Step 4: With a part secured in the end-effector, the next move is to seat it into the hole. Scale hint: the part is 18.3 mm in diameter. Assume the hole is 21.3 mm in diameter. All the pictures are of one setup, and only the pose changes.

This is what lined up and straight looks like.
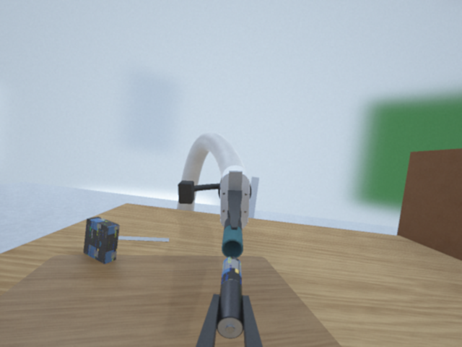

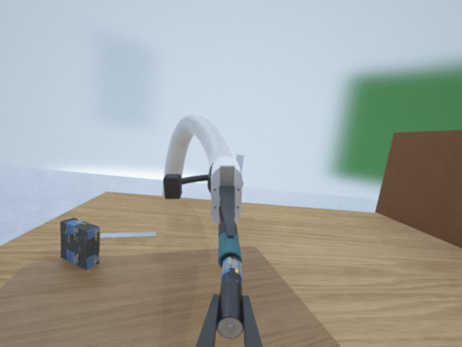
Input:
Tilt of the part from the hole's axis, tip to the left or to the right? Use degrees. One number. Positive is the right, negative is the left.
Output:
4.3
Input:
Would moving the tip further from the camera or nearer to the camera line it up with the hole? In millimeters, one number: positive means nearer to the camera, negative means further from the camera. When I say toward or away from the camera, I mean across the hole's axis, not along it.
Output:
-3.3
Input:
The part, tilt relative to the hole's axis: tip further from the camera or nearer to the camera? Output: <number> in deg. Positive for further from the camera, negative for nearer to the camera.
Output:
7.3
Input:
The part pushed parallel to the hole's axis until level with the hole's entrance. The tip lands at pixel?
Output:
(231, 258)
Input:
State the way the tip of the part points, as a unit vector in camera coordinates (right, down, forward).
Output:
[0.02, -0.20, 0.98]

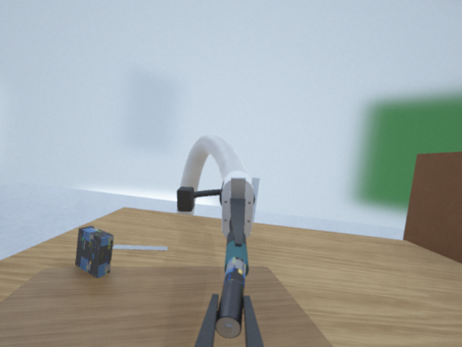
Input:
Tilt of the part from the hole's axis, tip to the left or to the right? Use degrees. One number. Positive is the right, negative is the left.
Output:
5.5
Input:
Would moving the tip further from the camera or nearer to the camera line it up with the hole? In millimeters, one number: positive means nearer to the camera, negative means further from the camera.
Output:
-6.1
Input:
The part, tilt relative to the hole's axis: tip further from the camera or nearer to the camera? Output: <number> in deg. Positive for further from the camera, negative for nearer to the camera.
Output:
0.2
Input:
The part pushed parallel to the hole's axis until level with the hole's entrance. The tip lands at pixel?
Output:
(236, 264)
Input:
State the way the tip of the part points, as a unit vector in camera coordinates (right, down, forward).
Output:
[0.12, -0.20, 0.97]

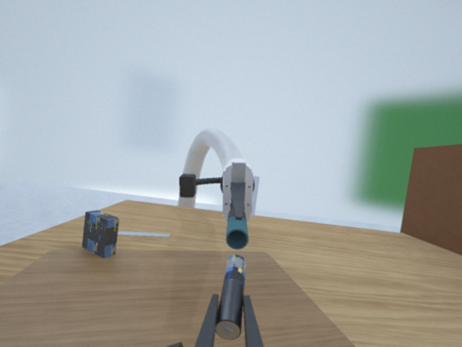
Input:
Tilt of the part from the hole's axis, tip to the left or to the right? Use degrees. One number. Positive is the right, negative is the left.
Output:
5.7
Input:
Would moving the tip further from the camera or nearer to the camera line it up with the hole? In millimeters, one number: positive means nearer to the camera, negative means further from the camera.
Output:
12.8
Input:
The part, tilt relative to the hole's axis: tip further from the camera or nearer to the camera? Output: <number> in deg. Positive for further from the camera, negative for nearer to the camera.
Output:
-4.7
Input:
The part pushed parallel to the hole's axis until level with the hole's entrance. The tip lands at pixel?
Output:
(236, 250)
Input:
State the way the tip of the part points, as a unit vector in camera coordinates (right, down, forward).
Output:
[0.12, -0.28, 0.95]

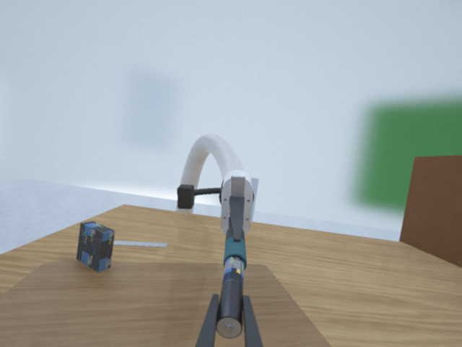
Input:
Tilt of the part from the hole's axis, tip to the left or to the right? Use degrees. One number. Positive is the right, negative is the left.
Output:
2.9
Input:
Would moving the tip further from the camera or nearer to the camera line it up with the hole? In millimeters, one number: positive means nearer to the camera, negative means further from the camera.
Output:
-5.5
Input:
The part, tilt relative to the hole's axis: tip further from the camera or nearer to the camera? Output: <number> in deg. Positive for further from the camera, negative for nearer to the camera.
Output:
0.0
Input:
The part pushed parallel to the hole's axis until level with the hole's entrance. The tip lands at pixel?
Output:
(234, 259)
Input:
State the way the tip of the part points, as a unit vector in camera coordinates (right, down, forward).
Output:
[0.07, -0.20, 0.98]

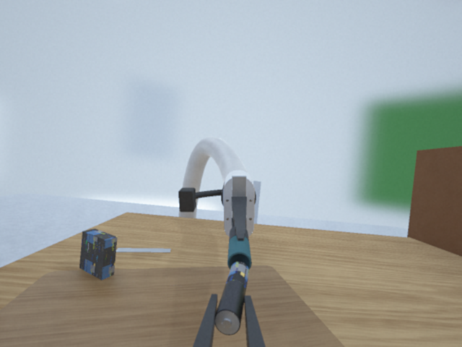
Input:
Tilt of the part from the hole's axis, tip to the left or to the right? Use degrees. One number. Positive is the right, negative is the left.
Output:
8.6
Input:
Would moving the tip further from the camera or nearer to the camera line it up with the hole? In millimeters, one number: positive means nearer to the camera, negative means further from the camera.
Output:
5.1
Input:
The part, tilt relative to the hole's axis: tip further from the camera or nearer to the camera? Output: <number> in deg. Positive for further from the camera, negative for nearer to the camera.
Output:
7.5
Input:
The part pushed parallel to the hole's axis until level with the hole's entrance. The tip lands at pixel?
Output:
(239, 267)
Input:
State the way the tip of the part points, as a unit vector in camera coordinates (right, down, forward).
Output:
[0.18, -0.05, 0.98]

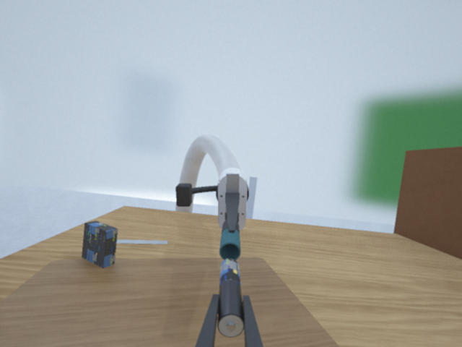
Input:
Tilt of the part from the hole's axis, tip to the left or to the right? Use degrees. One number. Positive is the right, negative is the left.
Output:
-1.7
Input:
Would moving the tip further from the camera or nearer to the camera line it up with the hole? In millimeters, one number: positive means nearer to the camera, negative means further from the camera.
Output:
-2.8
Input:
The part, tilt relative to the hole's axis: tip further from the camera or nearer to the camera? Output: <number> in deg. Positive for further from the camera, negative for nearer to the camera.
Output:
3.3
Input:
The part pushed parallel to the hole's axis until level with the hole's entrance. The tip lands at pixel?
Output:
(230, 250)
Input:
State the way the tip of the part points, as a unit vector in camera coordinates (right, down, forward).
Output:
[-0.02, -0.14, 0.99]

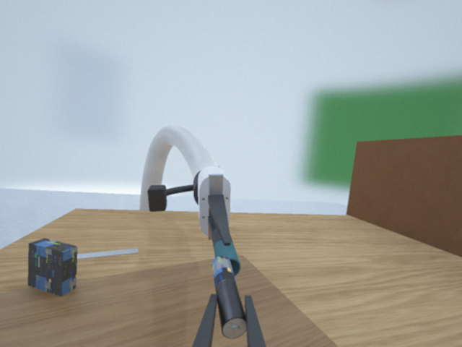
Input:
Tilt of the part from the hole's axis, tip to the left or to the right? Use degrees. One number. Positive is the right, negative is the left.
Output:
-0.4
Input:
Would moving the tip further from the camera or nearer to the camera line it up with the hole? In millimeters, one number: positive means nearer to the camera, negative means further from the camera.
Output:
-12.6
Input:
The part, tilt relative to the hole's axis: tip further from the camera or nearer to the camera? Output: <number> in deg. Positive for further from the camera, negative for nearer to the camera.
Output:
1.4
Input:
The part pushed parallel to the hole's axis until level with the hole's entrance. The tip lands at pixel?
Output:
(220, 260)
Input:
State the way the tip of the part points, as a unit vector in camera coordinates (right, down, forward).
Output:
[-0.19, -0.23, 0.95]
